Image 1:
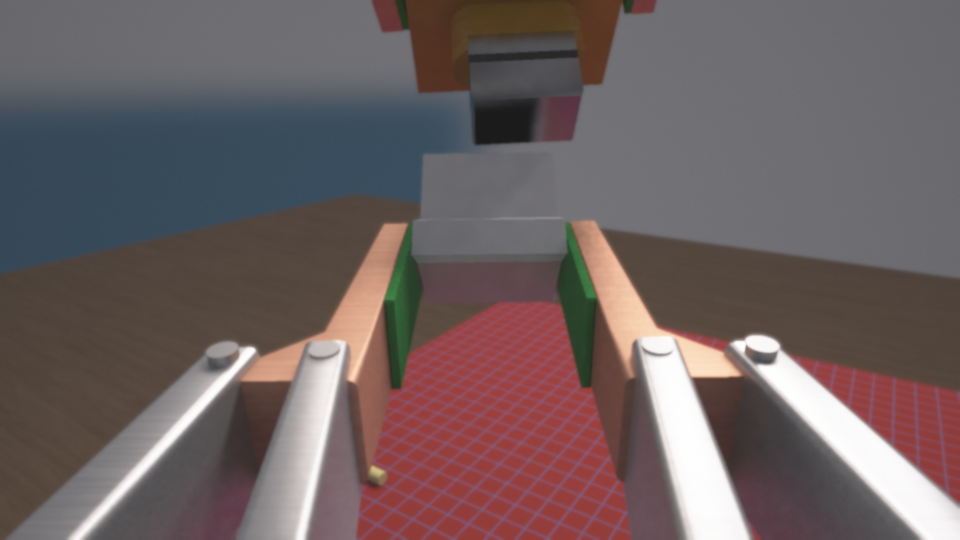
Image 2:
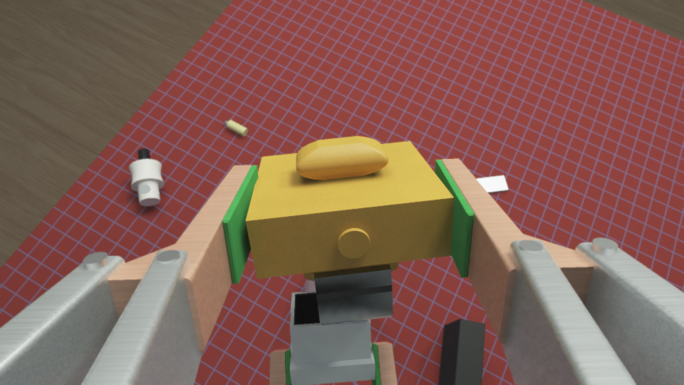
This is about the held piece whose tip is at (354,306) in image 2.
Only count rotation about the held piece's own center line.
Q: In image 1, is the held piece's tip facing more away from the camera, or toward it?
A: Toward

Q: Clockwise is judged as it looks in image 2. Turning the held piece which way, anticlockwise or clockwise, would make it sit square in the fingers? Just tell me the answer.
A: Clockwise

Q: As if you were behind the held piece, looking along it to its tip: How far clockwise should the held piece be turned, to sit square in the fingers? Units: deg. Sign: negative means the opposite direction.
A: 5

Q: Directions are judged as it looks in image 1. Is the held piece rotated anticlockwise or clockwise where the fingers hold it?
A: Clockwise

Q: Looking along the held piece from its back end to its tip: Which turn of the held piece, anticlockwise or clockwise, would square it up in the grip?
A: Clockwise
